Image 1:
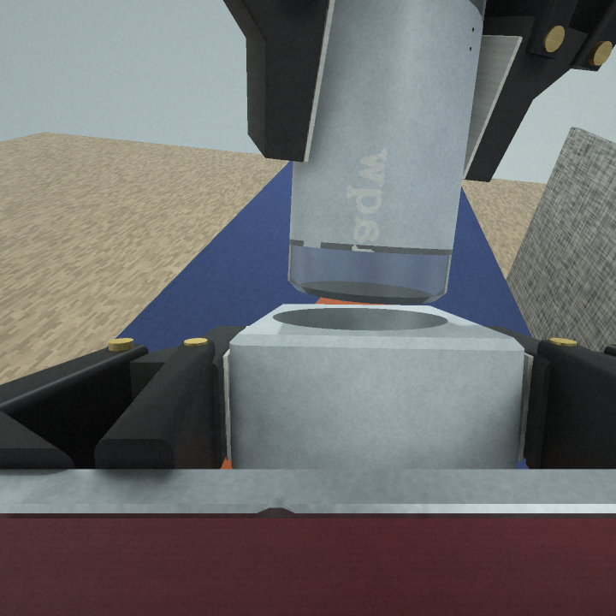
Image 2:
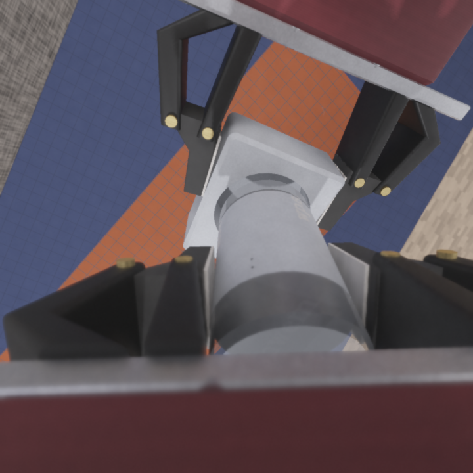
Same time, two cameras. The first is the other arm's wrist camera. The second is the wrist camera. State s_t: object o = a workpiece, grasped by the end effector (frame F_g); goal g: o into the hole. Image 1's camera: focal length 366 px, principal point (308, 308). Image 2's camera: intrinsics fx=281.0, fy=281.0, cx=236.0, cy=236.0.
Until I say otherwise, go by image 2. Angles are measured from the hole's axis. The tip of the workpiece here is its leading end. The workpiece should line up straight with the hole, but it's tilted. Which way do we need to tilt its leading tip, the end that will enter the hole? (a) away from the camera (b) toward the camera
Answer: b
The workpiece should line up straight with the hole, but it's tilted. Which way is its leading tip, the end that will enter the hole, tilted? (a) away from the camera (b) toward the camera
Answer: a
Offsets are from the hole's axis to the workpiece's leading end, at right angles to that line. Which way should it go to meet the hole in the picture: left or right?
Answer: Left
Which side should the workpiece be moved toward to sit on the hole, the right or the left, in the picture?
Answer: left
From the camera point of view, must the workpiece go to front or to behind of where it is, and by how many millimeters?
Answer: To behind, 3.6 mm
